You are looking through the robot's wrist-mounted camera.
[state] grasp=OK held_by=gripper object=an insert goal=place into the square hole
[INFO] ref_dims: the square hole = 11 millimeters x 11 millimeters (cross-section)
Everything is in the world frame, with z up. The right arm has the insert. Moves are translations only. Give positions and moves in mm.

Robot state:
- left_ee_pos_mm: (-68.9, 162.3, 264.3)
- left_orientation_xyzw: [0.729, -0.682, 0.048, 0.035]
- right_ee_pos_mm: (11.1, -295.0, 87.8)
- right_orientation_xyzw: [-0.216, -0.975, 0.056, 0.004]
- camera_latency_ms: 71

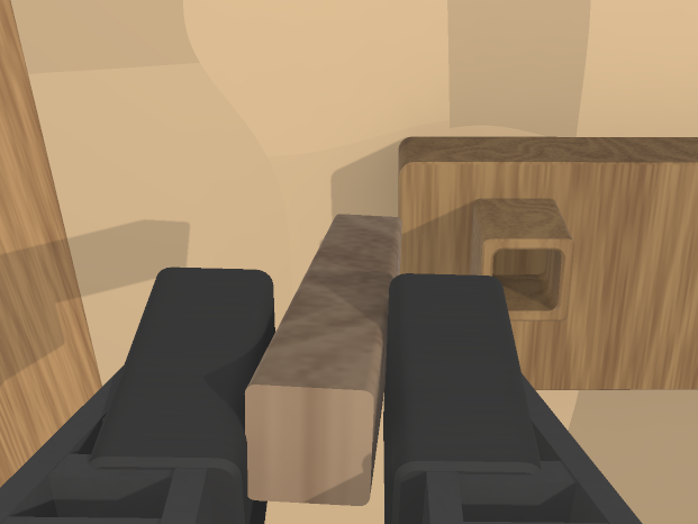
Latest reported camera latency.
71 ms
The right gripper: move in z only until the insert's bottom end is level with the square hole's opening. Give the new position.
(11.1, -295.0, 74.7)
